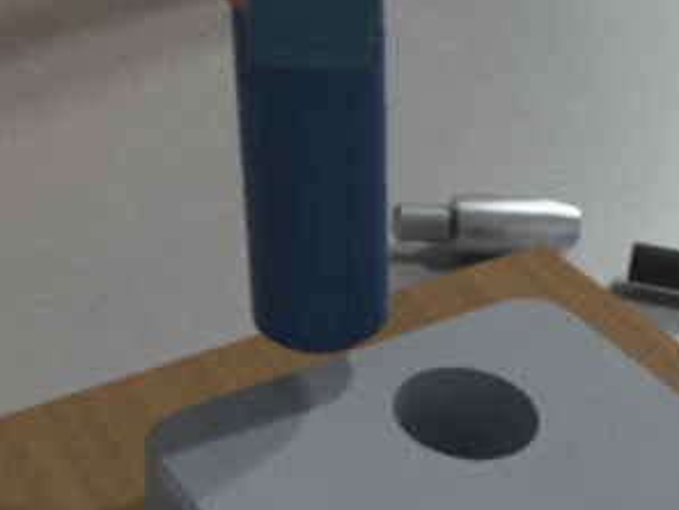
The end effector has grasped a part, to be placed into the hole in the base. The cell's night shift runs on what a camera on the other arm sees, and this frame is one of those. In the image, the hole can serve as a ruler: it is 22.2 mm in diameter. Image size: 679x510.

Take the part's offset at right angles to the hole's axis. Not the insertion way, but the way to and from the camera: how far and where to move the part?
9 mm closer to the camera
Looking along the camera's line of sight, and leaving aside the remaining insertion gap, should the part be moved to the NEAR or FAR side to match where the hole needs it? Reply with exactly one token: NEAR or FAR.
NEAR
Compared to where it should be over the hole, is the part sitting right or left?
left
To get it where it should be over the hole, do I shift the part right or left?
right
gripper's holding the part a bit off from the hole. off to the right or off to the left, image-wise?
to the left
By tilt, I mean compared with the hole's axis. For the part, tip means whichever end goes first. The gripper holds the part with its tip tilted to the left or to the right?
The tip is tilted to the right.
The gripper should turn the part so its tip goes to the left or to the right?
So the tip goes to the left.
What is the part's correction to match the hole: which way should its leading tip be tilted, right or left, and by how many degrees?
Left, 6 degrees
